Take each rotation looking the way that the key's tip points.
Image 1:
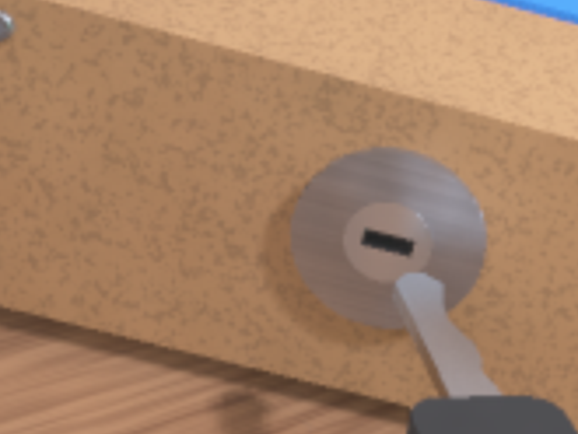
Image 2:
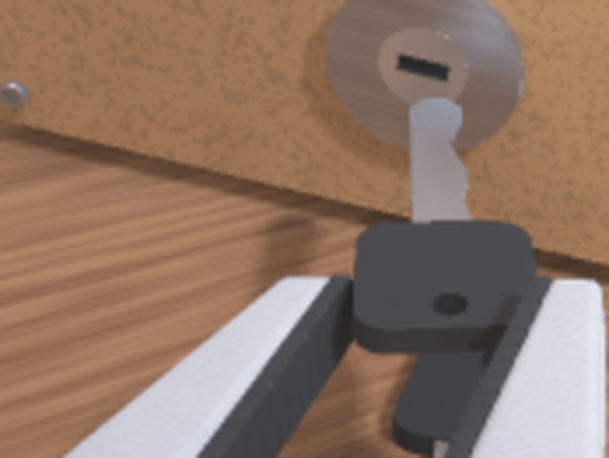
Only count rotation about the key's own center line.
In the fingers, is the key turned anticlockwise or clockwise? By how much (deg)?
14° clockwise
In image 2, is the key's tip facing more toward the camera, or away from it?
away
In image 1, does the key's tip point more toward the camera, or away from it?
away
